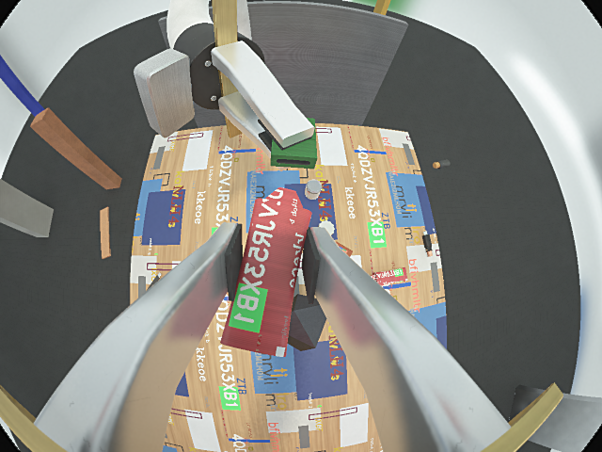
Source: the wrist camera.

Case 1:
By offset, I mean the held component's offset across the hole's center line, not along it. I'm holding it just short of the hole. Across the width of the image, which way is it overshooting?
To the left.
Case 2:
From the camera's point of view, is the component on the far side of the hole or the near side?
The near side
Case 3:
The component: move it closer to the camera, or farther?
Farther
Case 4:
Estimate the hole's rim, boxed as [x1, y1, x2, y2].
[276, 158, 310, 165]
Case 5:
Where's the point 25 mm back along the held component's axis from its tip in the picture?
[275, 239]
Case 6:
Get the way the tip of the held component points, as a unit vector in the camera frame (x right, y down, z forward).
[0.17, -0.91, 0.38]
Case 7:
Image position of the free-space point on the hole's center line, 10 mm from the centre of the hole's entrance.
[293, 177]
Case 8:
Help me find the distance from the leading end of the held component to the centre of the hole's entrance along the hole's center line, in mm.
20.1
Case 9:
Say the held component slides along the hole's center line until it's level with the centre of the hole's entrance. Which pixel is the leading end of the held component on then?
[288, 157]
